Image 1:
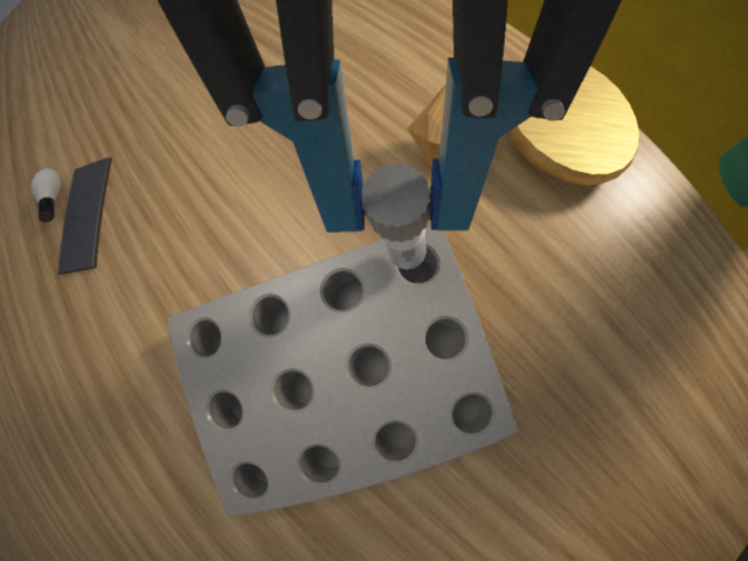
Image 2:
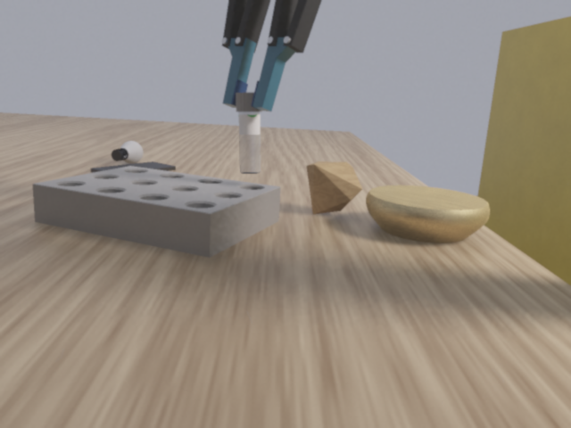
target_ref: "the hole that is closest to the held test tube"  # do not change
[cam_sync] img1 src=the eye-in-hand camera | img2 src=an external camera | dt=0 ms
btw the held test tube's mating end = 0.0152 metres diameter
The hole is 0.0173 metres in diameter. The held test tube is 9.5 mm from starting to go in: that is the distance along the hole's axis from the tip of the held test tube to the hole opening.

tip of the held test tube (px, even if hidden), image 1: (407, 251)
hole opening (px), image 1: (417, 263)
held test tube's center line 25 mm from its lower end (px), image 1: (403, 232)
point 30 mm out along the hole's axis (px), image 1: (421, 243)
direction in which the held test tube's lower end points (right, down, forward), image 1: [0.12, 0.21, 0.97]
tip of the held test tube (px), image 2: (250, 172)
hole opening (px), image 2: (251, 187)
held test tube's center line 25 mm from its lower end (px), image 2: (249, 138)
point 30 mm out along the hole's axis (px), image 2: (253, 145)
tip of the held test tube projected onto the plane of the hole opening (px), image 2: (249, 185)
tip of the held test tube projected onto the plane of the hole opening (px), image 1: (407, 257)

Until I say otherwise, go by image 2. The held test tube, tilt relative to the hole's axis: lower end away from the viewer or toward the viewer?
toward

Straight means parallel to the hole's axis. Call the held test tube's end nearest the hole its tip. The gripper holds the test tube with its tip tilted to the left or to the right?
The tip is tilted to the right.

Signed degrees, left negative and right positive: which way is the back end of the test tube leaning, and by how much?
-3°

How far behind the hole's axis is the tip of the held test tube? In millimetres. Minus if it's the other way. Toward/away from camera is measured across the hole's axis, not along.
5.1

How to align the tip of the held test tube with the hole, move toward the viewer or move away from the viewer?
toward

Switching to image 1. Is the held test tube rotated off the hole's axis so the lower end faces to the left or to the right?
right

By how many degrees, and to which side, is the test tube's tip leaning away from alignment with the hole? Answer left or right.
4 degrees, right
